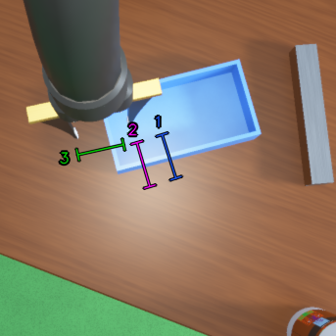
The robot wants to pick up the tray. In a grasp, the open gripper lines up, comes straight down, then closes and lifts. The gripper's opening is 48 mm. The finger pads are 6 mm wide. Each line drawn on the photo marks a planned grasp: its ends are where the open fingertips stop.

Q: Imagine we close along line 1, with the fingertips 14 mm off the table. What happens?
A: It's held firmly, and lifts cleanly.
